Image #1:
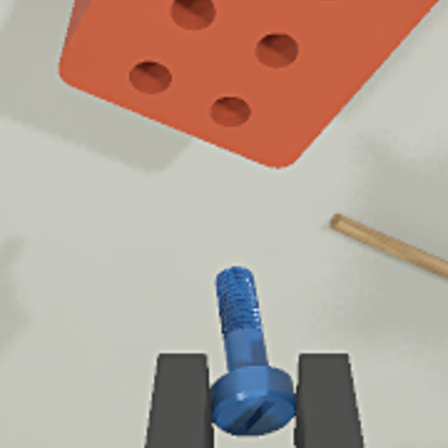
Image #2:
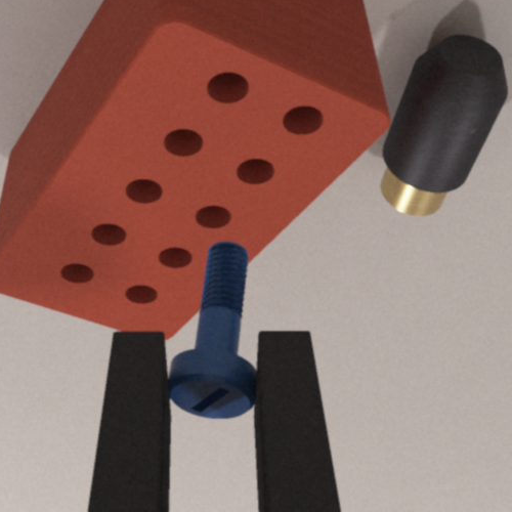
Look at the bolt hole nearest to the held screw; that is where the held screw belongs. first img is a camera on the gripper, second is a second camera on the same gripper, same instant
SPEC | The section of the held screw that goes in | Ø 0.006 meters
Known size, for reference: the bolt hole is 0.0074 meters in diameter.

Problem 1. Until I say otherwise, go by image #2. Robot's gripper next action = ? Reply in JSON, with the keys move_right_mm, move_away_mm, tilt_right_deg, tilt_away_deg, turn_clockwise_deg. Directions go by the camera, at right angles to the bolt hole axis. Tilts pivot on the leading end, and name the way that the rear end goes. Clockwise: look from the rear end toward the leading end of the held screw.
{"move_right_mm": 0.8, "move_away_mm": 0.9, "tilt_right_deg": 7, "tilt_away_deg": -1, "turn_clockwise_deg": 0}
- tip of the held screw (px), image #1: (234, 278)
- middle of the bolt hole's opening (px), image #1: (230, 112)
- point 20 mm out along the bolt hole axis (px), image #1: (229, 193)
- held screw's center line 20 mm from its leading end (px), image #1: (252, 396)
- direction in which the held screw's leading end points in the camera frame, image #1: [-0.11, -0.68, 0.73]
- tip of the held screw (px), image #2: (228, 252)
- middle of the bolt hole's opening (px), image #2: (227, 88)
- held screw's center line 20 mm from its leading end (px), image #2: (212, 378)
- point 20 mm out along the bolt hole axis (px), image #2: (231, 172)
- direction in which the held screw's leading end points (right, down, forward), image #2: [0.14, -0.71, 0.69]
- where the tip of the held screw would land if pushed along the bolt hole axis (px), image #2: (223, 84)
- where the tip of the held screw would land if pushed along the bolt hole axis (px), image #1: (235, 115)
